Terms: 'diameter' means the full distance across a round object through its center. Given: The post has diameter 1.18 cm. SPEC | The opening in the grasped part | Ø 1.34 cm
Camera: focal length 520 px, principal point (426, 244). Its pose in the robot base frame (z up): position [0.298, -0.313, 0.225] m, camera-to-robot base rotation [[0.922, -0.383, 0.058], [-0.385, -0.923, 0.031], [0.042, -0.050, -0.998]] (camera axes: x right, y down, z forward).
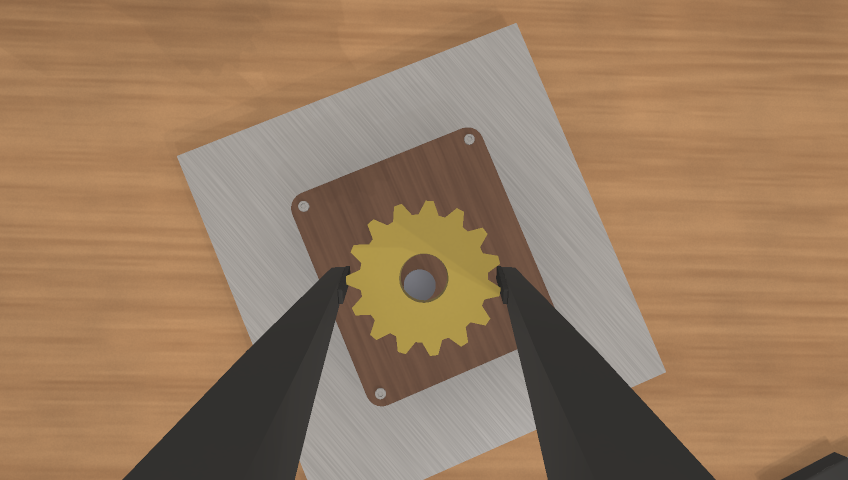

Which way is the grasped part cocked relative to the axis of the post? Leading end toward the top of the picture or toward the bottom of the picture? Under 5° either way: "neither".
neither

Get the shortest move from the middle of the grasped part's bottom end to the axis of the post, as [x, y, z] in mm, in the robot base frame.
[-1.4, -3.3, 0.0]

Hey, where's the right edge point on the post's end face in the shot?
(435, 285)

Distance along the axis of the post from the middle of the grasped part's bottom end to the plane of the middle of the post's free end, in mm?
Unclear when looking along the axis: probably 27 to 47 mm. A look from the side would help.

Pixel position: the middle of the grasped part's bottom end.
(423, 277)

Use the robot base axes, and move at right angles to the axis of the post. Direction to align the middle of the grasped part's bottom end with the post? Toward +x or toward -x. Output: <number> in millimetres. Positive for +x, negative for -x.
-1.4

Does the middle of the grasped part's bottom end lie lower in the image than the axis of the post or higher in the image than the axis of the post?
Higher

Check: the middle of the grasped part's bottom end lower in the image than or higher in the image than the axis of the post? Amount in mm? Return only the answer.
Higher, 3.6 mm

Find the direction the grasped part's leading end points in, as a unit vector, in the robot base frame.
[0.05, 0.00, -1.00]

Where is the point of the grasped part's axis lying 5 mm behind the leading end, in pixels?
(423, 277)

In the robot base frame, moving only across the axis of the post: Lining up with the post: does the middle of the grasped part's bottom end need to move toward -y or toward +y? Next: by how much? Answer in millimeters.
-y, 3.3 mm

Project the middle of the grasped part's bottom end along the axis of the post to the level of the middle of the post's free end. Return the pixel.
(419, 275)

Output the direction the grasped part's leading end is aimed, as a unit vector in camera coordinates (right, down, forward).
[0.00, 0.03, 1.00]

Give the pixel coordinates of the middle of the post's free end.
(419, 285)

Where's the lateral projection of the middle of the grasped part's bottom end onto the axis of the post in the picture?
(423, 289)

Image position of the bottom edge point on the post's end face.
(419, 301)
